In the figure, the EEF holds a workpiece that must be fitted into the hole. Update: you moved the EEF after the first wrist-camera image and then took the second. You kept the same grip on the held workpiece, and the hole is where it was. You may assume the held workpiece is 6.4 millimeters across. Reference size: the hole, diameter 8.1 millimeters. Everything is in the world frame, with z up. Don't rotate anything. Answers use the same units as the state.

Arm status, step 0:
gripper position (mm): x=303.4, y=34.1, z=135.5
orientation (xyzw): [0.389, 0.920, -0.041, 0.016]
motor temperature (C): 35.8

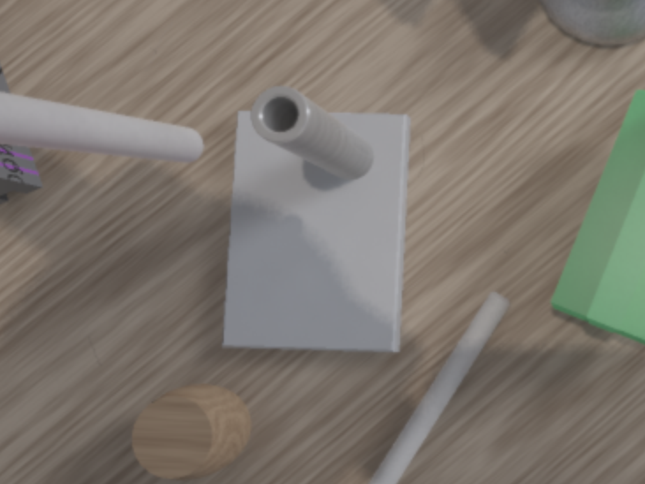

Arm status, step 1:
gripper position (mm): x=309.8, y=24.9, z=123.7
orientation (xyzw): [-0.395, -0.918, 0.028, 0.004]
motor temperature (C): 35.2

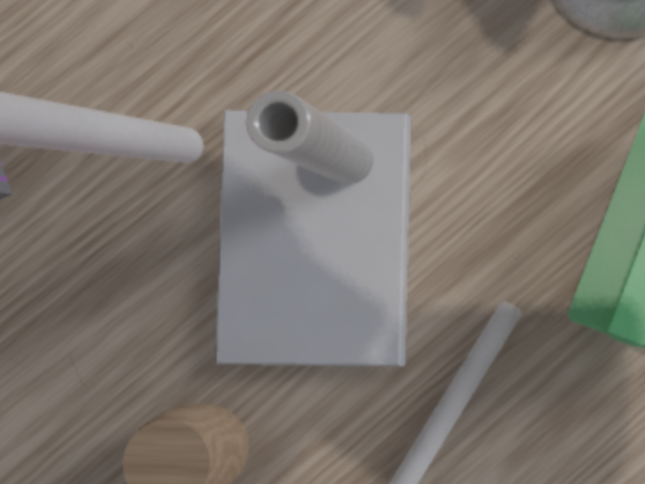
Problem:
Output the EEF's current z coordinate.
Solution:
123.7
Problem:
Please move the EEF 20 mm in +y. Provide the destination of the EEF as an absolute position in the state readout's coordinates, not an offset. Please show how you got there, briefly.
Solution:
Now at x=309.8, y=24.9, z=123.7
Move by x=0.0, y=20.0, z=0.0
x: 309.8 + 0.0 = 309.8
y: 24.9 + 20.0 = 44.9
z: 123.7 + 0.0 = 123.7
Final answer: x=309.8, y=44.9, z=123.7
